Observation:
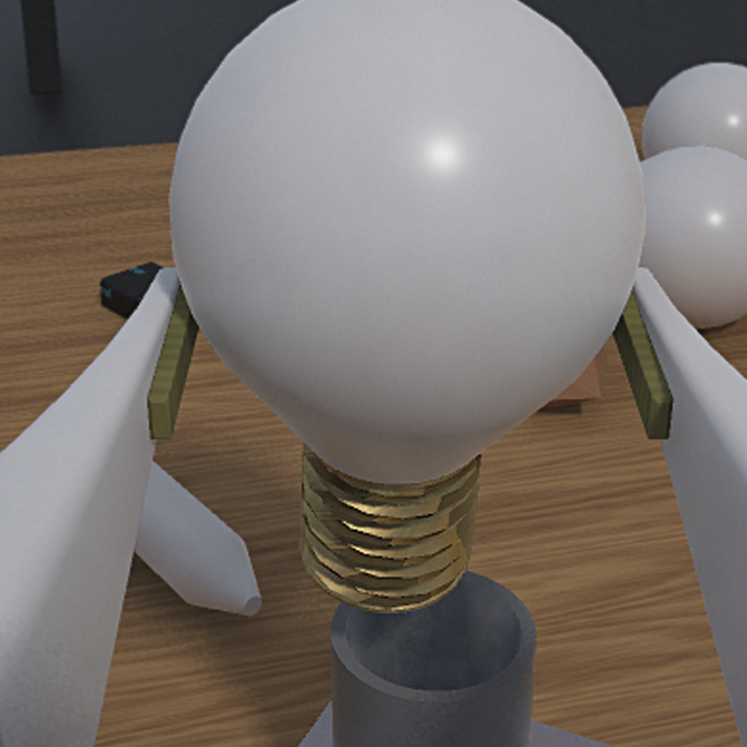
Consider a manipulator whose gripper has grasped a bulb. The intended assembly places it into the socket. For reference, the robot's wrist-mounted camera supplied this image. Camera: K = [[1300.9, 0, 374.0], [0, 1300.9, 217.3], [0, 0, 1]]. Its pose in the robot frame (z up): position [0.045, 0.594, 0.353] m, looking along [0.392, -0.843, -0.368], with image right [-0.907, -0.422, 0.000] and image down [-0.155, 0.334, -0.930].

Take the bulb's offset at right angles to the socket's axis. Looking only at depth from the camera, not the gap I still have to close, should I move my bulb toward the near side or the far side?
Toward the far side.
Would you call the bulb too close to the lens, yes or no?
Yes
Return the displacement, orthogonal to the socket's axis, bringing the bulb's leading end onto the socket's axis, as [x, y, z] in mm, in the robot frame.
[-6.0, -4.9, 0.0]
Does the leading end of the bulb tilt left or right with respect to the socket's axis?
Left
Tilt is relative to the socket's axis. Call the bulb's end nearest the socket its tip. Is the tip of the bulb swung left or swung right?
It's swung left.
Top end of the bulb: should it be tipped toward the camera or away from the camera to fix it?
away
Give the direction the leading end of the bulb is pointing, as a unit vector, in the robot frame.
[0.12, -0.16, -0.98]
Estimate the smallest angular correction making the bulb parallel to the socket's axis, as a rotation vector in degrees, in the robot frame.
[9, 7, 0]
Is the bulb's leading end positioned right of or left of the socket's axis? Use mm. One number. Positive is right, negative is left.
-7.4
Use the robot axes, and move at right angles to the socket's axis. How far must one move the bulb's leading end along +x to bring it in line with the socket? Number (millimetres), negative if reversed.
-6.0
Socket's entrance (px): [433, 629]
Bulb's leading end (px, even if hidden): [385, 550]
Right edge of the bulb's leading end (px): [464, 554]
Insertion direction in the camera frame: [0.00, 0.93, 0.37]
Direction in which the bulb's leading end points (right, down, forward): [-0.04, 0.84, 0.54]
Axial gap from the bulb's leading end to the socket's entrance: 16.0 mm
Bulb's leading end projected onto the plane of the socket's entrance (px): [385, 637]
